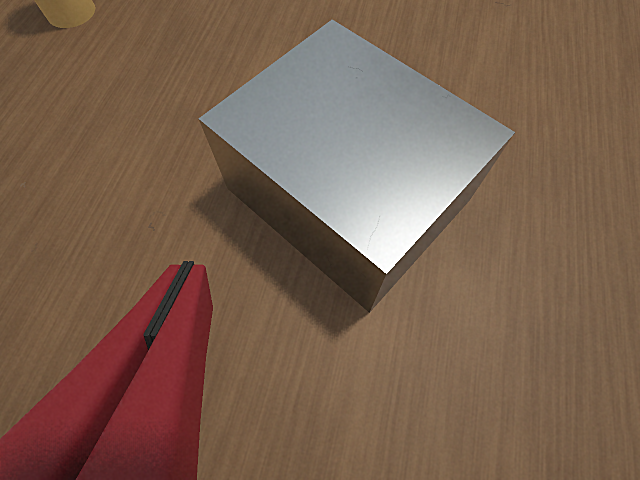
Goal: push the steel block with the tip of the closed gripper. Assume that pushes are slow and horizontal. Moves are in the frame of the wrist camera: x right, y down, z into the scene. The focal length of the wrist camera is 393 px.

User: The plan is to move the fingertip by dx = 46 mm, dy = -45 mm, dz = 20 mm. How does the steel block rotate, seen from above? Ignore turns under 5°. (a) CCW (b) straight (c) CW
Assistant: b

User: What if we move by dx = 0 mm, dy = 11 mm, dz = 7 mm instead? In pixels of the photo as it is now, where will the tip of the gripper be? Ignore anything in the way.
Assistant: (202, 319)

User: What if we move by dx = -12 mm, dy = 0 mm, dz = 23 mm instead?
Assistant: (178, 275)
